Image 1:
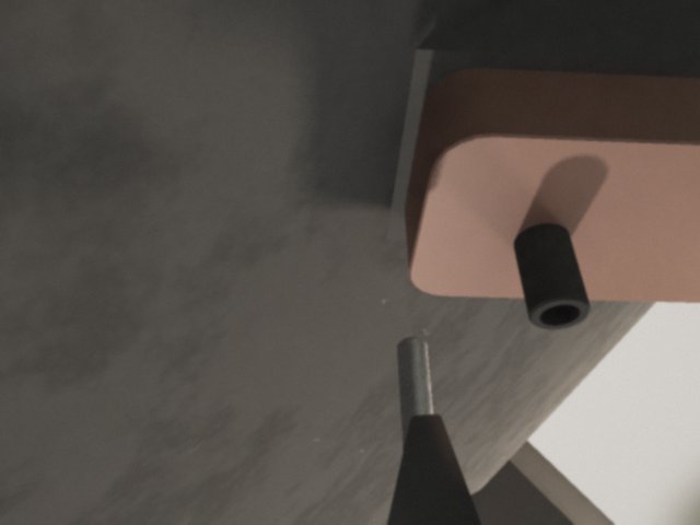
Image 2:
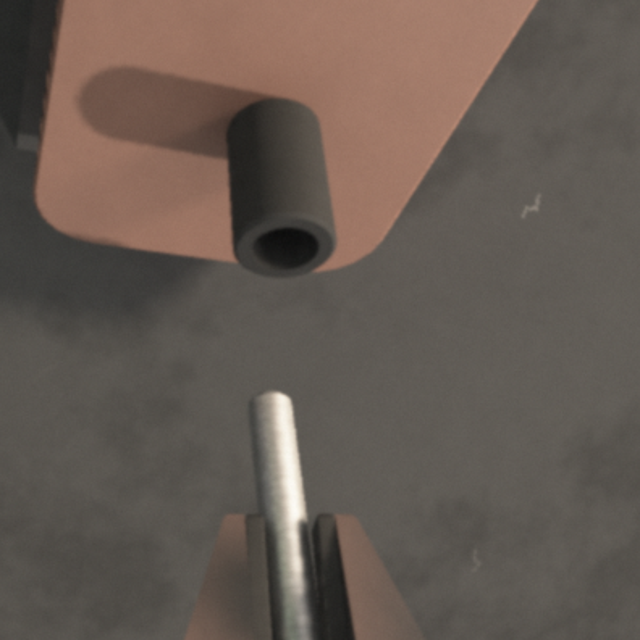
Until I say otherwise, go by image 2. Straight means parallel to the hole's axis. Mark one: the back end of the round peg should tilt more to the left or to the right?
left
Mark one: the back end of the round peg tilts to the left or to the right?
right
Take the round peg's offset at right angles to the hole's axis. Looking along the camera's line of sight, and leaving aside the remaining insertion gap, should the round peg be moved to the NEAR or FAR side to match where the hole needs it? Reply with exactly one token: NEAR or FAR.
NEAR
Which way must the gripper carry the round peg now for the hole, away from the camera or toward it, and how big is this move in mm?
Toward the camera, 24.1 mm.
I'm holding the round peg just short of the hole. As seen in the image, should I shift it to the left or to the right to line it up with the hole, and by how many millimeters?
To the right, 3.0 mm
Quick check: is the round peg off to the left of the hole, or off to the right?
It's off to the left.
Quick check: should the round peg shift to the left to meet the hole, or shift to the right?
It should shift to the right.
